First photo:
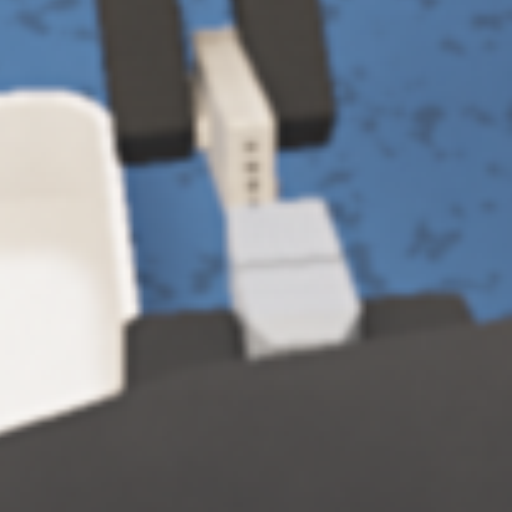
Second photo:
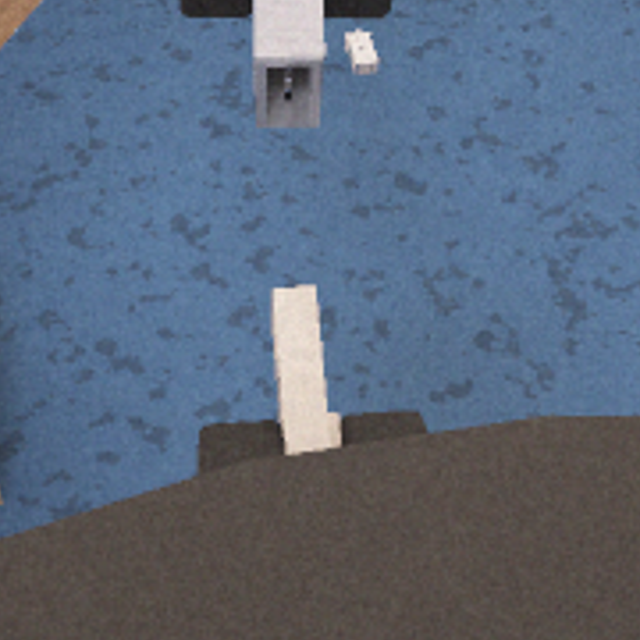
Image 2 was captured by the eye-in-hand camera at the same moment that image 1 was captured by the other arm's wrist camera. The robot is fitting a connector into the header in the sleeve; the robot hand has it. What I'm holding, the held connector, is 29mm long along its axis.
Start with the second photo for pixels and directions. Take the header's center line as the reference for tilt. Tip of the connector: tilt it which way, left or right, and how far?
4° to the right
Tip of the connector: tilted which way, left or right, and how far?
4° to the left
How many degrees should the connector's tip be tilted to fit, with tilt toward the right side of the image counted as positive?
4°
